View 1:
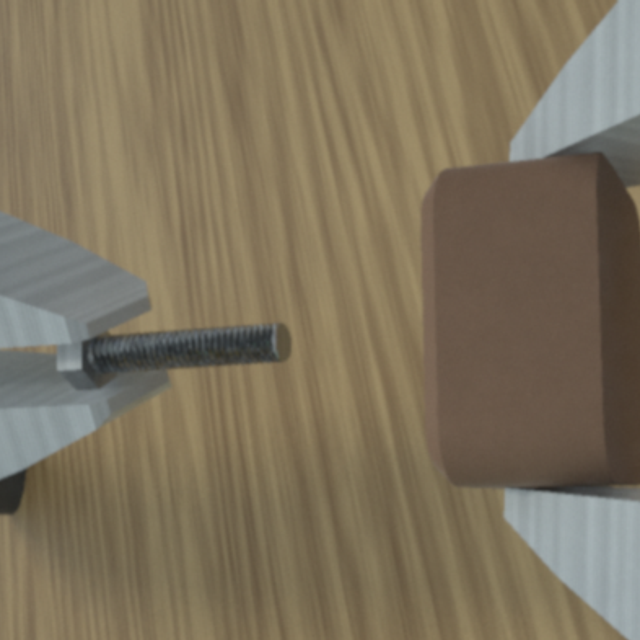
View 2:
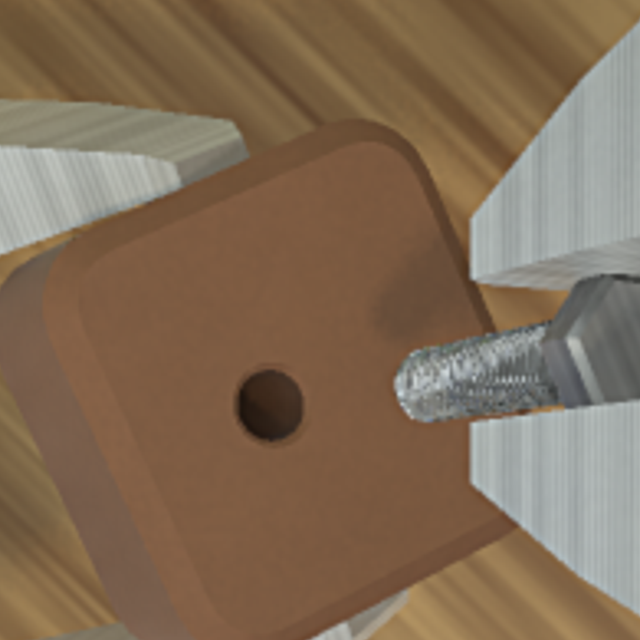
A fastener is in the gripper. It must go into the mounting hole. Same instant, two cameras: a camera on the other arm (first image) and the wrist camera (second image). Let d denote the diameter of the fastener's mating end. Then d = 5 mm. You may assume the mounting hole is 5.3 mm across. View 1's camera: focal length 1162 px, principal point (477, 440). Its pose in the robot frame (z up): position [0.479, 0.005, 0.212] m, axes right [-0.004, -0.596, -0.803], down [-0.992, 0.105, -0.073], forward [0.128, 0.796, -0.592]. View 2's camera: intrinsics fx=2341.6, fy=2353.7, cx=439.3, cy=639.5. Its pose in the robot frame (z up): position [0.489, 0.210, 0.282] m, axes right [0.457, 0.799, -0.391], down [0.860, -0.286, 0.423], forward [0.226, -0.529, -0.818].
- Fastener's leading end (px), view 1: (283, 342)
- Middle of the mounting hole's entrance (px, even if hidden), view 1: (453, 338)
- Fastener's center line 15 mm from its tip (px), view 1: (175, 349)
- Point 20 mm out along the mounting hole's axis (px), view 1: (293, 349)
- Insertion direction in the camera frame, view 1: [0.96, -0.04, -0.28]
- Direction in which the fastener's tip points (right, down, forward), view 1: [0.96, -0.04, -0.28]
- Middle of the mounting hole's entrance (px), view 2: (273, 405)
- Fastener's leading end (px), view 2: (427, 385)
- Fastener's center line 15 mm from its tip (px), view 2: (525, 368)
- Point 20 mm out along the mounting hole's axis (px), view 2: (373, 385)
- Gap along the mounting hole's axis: 22.5 mm
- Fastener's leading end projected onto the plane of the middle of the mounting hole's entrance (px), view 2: (308, 407)
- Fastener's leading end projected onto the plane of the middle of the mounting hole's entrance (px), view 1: (459, 330)

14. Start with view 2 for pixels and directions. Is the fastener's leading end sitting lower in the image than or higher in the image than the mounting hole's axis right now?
Lower

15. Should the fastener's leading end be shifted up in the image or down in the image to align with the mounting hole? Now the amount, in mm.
0.7 mm up

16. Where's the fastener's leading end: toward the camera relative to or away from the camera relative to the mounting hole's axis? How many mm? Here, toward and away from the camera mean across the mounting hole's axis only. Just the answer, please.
2.8 mm away

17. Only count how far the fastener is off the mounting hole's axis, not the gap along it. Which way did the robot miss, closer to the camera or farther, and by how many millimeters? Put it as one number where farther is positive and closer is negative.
+2.8 mm

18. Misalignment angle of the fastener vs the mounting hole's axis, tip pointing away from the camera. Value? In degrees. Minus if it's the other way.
0

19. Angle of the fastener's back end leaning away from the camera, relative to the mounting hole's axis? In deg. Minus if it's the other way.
0
